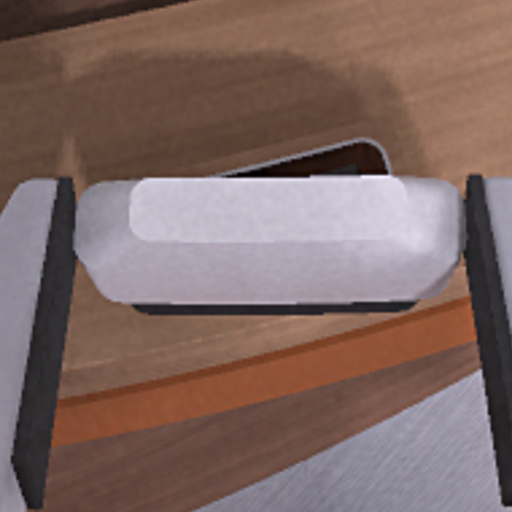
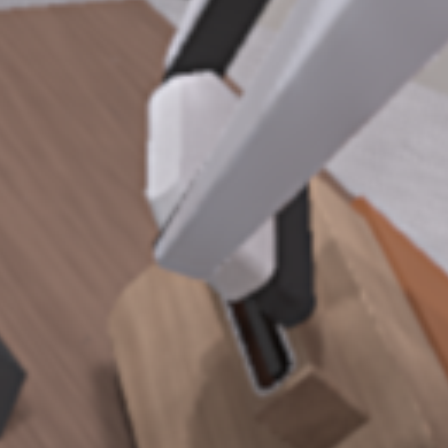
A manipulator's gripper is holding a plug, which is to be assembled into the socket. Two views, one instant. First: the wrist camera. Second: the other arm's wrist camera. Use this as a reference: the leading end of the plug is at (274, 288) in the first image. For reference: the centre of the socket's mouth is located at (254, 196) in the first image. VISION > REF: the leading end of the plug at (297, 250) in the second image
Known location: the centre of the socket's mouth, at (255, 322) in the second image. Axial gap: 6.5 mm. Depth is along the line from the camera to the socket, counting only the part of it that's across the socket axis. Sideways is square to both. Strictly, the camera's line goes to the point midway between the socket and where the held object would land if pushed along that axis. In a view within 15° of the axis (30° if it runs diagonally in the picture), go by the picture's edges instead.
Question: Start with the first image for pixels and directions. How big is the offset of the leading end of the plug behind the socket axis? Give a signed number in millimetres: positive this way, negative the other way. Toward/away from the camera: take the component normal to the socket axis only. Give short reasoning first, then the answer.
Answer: The first image: leading end at (274, 288), socket at (254, 196)
The second image: leading end at (297, 250), socket at (255, 322)
Let g be the gap along the axis, d the offset away from the first image's camera, and s the offset to the right in the first image
s ≈ 1.8 mm
In the first image it looks -11.1 mm out along the axis: 0.31 g + 0.95 d - 0.02 s = -11.1
In the second image it looks 2.5 mm out along the axis: 0.83 g + 0.27 d + 0.48 s = 2.5
Solving: g = 6.4 mm, d = -13.7 mm
Answer: -13.7
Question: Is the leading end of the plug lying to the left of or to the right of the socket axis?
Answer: right
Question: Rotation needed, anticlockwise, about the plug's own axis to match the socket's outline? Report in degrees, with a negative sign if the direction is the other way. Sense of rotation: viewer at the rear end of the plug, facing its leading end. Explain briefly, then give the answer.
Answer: Across its leading end, its midline runs from (128, 287) to (420, 284)
Matched to the socket, that would run from (132, 322) to (413, 249)
So it's rolled about 15° clockwise
Answer: 15
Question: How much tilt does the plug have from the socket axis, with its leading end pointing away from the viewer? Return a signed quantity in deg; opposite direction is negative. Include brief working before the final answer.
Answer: If it were straight, the plug would be seen about 14° from end-on
It's seen about 14° from end-on
Its rear end leans 14 - 14 = 0°
Answer: 0
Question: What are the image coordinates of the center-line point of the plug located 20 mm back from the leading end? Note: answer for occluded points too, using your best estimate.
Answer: (270, 243)
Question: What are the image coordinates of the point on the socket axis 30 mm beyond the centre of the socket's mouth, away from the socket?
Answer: (247, 106)
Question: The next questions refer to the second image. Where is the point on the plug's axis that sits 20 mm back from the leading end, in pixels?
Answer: (214, 179)
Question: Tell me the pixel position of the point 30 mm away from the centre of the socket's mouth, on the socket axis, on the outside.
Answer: (132, 221)
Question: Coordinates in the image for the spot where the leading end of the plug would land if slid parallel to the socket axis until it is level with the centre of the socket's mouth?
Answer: (322, 272)
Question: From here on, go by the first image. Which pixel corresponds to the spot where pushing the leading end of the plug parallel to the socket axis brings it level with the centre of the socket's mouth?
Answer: (274, 301)
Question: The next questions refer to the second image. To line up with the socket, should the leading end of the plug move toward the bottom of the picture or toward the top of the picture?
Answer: down
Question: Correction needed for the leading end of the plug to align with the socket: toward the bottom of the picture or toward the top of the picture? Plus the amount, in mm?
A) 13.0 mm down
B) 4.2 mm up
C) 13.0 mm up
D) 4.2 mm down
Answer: A
